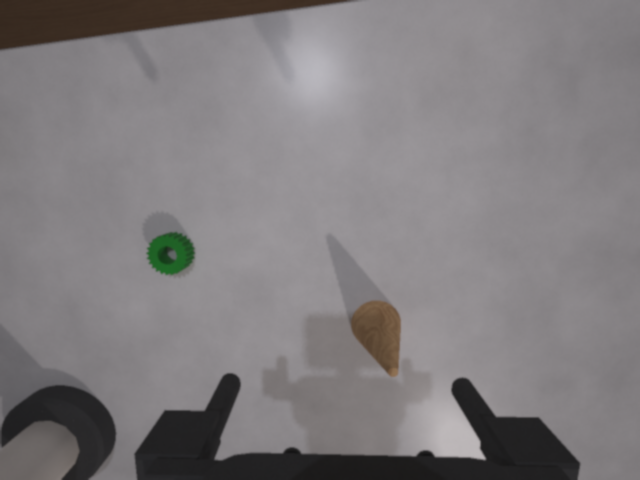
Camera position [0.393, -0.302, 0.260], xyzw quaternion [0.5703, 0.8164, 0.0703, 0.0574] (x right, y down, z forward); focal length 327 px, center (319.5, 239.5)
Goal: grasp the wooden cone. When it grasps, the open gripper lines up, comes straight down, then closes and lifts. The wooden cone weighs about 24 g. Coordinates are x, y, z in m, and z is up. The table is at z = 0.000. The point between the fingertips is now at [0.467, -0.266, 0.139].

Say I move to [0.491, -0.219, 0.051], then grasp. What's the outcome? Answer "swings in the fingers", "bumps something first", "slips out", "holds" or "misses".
holds

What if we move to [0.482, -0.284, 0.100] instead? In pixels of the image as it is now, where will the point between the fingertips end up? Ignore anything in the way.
[297, 350]

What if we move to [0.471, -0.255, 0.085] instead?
[355, 337]
